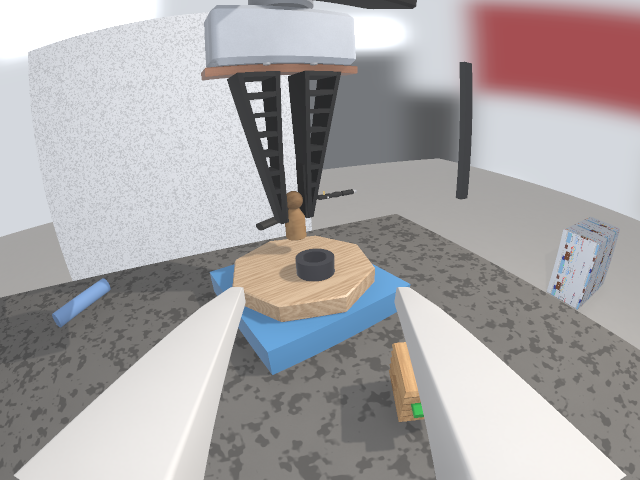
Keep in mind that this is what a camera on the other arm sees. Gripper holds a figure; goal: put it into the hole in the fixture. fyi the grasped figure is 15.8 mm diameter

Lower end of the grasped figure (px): (296, 236)
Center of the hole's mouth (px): (314, 256)
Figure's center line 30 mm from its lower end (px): (293, 199)
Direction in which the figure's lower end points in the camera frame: [0.05, 0.92, 0.40]
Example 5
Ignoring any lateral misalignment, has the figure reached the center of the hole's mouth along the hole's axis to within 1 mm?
Yes
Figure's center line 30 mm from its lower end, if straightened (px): (293, 199)
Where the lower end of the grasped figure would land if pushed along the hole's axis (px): (296, 236)
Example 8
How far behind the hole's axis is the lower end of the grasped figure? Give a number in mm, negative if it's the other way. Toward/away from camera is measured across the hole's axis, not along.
37.0
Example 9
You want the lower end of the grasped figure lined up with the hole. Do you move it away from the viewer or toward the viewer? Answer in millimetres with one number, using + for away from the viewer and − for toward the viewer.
-37.0
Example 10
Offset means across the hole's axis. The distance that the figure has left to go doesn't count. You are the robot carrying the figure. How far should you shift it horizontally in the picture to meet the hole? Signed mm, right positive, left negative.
+12.2 mm
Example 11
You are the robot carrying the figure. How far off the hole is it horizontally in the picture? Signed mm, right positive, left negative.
-12.2 mm
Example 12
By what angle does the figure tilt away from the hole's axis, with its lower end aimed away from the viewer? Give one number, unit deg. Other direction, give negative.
0
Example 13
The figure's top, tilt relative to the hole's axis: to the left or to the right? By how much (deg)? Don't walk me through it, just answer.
0°
